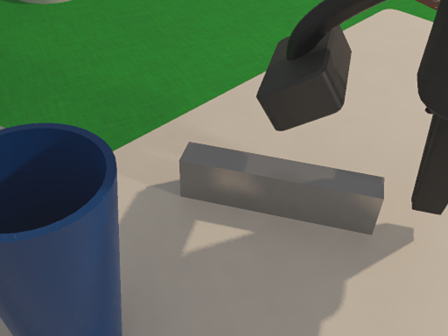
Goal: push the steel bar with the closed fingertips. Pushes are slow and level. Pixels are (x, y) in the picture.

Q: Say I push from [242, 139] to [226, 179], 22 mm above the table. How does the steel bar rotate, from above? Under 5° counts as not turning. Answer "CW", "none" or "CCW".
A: CCW

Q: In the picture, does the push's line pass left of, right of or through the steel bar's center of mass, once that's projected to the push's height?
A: Left of it

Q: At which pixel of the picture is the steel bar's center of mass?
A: [278, 187]
